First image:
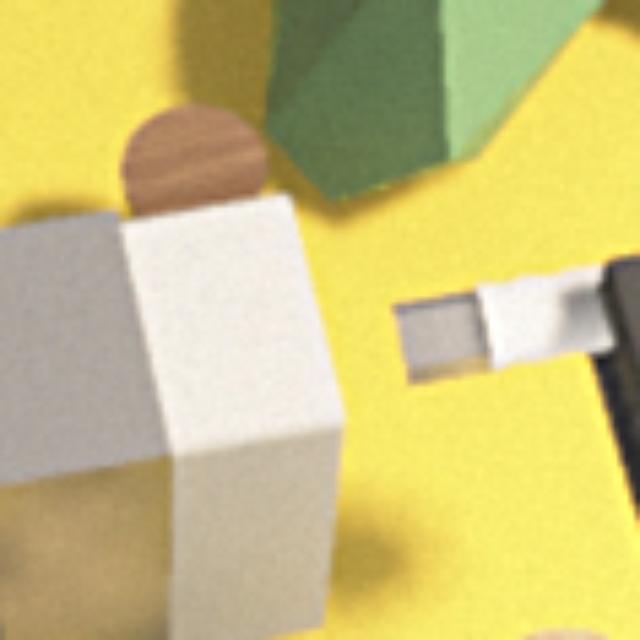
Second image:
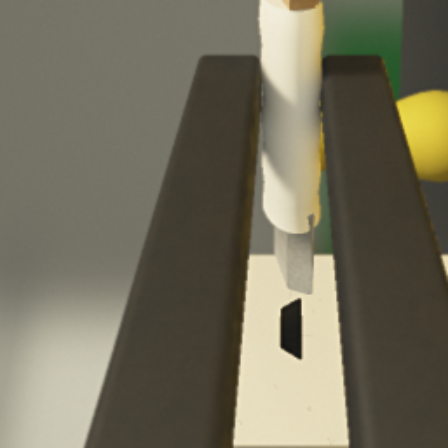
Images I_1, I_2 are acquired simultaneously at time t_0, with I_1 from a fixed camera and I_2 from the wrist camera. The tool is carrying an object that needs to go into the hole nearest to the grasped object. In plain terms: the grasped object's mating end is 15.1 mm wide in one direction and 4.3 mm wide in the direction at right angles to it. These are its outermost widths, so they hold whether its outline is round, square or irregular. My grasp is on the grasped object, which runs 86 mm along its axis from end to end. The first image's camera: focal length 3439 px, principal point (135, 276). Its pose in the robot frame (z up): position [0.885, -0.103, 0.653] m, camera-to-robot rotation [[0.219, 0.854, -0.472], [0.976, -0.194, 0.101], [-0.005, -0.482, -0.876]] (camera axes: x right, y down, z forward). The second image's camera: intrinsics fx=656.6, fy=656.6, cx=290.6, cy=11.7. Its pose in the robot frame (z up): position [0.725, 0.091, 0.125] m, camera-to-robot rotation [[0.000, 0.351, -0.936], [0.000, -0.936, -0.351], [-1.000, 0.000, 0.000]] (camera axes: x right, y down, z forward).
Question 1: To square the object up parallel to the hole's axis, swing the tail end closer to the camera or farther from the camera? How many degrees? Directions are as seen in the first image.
0°
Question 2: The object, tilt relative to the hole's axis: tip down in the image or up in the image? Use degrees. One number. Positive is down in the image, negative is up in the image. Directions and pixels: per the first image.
0
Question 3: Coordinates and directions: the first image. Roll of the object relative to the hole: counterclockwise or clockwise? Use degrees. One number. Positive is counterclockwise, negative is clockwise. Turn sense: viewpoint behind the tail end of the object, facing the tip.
16
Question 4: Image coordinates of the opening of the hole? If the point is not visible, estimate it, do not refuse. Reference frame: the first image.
(307, 354)
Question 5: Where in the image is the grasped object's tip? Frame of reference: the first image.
(400, 343)
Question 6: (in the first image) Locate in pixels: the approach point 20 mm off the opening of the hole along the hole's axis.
(420, 334)
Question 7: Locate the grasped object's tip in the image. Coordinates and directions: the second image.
(291, 269)
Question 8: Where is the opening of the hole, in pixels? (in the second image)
(291, 327)
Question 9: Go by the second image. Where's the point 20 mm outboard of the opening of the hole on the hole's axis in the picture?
(291, 249)
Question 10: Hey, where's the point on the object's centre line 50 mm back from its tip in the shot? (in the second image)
(291, 32)
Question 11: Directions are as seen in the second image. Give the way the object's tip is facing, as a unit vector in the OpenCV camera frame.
[0.00, 0.93, 0.37]
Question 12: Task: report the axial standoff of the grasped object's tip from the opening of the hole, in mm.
16.2 mm
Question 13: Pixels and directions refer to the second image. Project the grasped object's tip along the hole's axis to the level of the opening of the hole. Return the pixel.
(291, 331)
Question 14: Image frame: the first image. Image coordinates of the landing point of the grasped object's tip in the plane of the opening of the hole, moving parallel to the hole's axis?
(309, 360)
